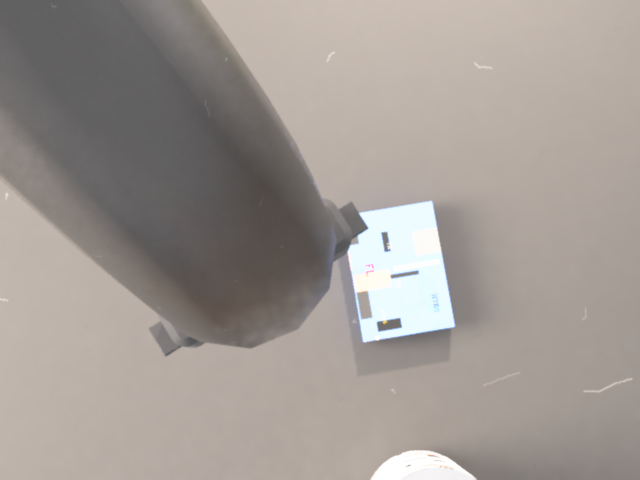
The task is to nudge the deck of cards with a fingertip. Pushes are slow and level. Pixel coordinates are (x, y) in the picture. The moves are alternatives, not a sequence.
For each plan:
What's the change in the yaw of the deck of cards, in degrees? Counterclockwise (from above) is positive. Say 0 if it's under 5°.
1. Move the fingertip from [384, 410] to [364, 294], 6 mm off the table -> -22
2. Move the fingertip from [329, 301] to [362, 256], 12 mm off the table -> -18
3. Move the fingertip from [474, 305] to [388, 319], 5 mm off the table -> -43
